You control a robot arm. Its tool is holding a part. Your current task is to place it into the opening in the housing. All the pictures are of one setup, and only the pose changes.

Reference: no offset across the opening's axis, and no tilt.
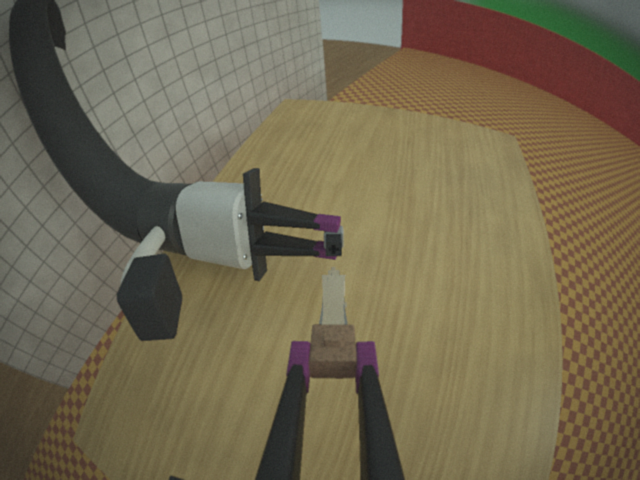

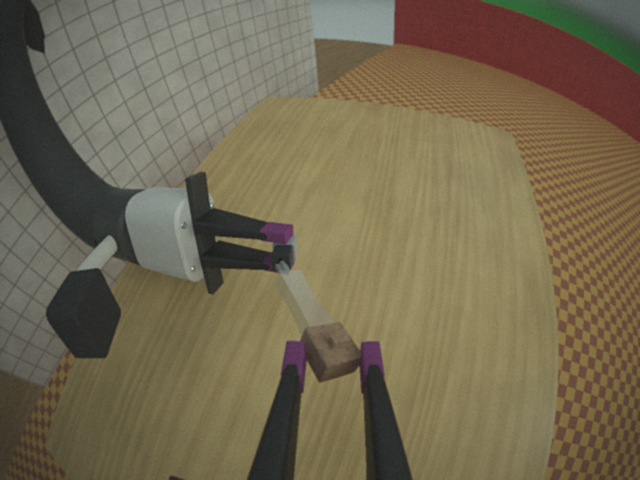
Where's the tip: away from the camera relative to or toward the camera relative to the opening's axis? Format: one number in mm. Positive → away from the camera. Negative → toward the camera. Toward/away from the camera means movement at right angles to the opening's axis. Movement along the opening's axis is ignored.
-3.2
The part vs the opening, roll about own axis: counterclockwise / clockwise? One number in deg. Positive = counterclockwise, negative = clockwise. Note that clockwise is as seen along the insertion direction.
-18
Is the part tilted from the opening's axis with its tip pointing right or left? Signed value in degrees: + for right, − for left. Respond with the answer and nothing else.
-30

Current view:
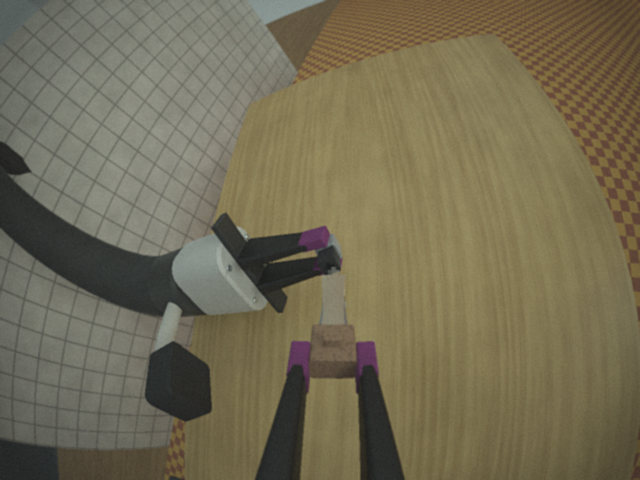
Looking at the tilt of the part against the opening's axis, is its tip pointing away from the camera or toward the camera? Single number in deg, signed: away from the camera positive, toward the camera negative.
+7
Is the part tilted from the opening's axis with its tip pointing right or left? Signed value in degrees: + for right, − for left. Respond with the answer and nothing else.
+2

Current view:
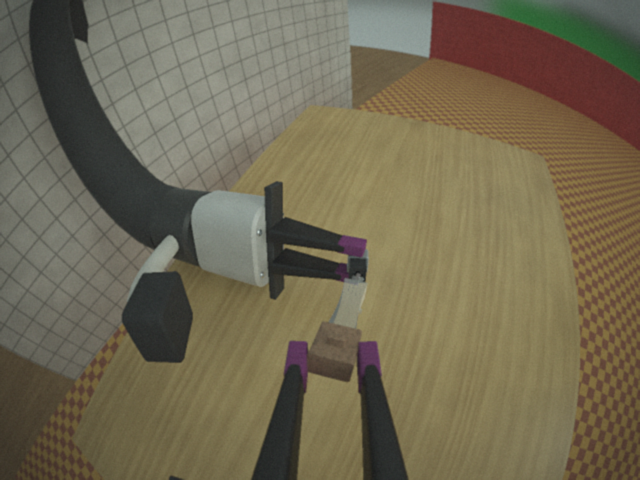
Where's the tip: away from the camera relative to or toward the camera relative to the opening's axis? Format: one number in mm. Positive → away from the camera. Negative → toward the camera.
-4.2
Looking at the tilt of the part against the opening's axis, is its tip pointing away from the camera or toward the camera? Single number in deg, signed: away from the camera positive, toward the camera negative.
+3
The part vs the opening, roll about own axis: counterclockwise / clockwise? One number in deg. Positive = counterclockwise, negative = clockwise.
-4
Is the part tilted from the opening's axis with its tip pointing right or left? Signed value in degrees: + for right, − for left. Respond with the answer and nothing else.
+8
